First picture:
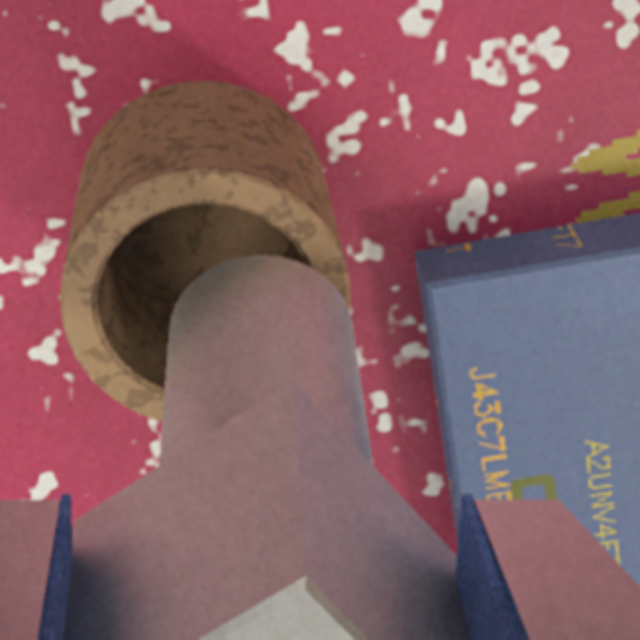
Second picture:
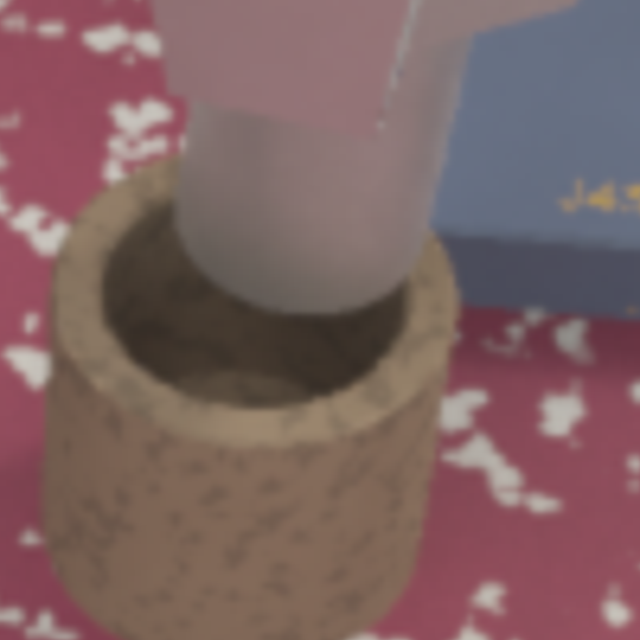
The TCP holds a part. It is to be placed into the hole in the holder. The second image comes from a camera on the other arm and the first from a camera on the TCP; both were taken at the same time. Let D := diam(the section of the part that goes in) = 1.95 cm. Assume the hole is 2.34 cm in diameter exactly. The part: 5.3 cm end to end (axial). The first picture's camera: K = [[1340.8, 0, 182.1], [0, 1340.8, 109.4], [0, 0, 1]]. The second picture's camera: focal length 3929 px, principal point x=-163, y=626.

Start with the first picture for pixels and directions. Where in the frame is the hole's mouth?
x=205, y=305
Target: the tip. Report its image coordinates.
x=260, y=334
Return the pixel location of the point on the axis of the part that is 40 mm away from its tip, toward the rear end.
x=270, y=617
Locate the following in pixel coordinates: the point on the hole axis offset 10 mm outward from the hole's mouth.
x=207, y=353
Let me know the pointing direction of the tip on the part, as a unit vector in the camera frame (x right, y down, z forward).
[0.04, -0.41, 0.91]
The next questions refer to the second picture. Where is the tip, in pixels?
x=300, y=216
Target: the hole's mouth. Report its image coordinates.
x=253, y=288
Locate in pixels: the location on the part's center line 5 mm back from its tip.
x=308, y=174
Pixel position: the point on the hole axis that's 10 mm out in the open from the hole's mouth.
x=262, y=199
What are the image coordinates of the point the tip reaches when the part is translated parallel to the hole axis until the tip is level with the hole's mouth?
x=297, y=241
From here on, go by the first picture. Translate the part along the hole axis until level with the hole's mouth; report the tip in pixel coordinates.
x=259, y=321
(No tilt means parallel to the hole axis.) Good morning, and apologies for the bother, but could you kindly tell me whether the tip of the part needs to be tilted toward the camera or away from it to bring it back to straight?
Away
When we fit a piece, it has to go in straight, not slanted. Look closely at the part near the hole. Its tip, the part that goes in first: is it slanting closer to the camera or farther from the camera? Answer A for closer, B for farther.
A
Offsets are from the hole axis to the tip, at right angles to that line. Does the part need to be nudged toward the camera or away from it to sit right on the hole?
Toward it
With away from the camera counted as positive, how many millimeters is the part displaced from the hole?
2 mm
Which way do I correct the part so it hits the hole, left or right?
left
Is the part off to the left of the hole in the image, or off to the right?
It's off to the right.
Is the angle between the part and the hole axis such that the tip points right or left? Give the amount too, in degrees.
Right, 2 deg
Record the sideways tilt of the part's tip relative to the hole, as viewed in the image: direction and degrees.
Right, 2°
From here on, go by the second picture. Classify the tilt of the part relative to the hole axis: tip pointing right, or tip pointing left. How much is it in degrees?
Left, 3 deg
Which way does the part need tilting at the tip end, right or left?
Right
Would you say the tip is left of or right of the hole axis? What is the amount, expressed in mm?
Right, 3 mm
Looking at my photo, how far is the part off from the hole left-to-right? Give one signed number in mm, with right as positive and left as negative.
+3 mm
